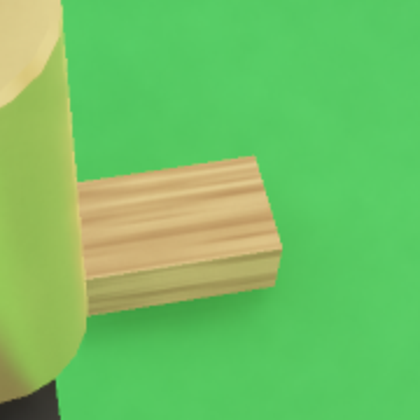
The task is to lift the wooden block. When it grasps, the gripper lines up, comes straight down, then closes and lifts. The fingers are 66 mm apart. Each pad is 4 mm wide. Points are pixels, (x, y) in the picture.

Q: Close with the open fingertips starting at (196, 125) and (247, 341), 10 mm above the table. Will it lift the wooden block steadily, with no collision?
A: Yes
